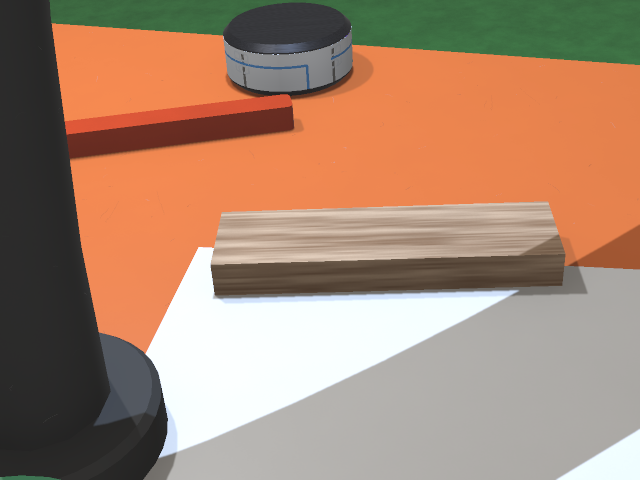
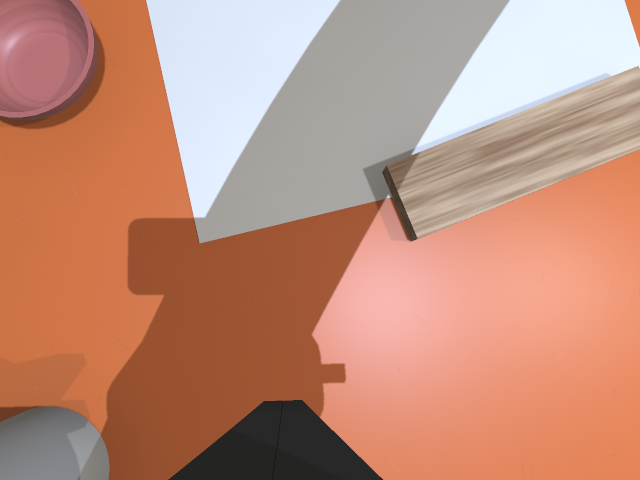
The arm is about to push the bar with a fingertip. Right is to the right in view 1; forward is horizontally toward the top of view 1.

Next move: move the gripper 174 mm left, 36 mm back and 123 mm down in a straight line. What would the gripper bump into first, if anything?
The bar
